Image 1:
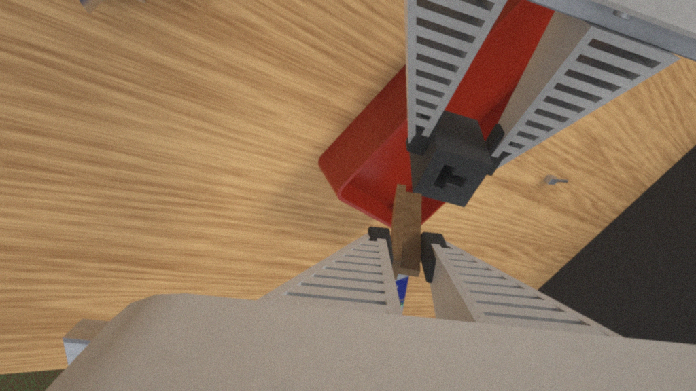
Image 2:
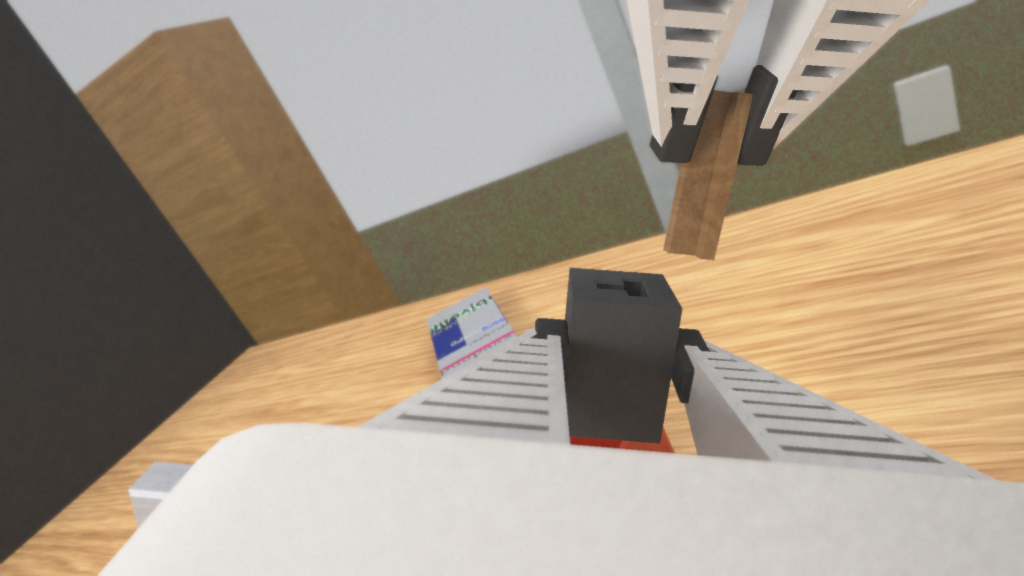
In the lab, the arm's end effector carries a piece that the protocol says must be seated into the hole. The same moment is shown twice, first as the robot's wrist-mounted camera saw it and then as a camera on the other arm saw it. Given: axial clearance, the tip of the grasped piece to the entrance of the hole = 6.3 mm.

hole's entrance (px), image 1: (451, 179)
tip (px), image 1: (408, 195)
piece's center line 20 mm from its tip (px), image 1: (405, 235)
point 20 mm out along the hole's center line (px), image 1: (458, 216)
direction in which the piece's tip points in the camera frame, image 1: [0.15, -0.67, 0.73]
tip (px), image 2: (685, 253)
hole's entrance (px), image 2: (621, 286)
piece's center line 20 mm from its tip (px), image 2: (704, 163)
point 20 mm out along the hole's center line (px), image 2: (632, 195)
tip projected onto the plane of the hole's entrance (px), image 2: (680, 279)
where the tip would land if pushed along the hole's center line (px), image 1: (407, 184)
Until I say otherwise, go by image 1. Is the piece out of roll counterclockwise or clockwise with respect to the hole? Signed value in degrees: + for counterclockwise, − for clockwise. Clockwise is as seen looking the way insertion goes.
13
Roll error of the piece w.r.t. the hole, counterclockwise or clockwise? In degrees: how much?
13 degrees counterclockwise
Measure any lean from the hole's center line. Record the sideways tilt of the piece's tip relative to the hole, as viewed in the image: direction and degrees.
Right, 5°
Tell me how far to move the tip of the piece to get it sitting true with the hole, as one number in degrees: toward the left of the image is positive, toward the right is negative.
5°
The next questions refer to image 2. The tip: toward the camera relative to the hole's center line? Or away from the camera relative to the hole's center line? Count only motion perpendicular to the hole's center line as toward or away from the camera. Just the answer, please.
away
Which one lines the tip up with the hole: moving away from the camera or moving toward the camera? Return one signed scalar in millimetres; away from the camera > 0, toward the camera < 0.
-10.4
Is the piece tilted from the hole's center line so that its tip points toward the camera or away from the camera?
toward
